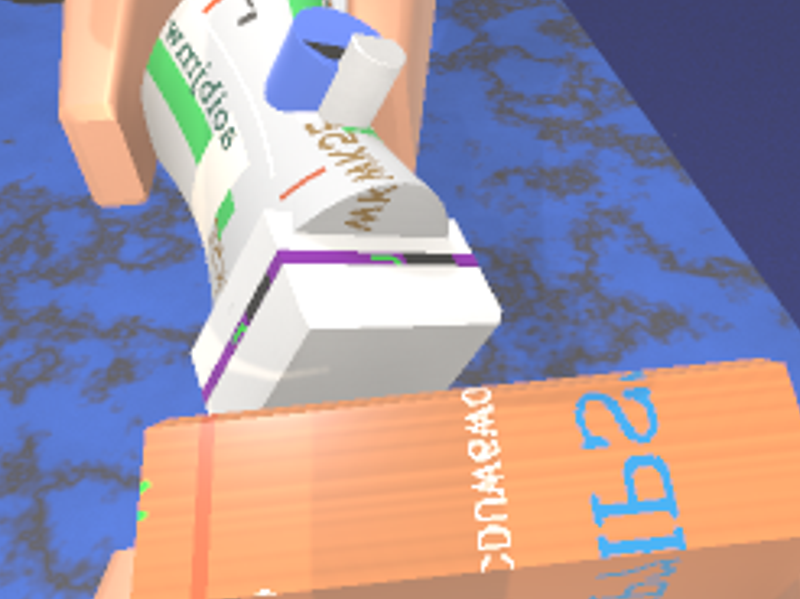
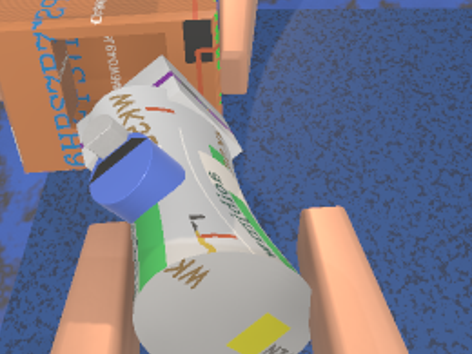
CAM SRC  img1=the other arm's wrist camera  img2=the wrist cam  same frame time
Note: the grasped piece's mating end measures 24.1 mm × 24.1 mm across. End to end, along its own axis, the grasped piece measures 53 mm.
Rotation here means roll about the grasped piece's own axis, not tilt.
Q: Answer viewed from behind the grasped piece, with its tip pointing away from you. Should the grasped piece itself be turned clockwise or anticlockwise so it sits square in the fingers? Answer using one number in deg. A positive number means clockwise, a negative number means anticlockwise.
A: 32
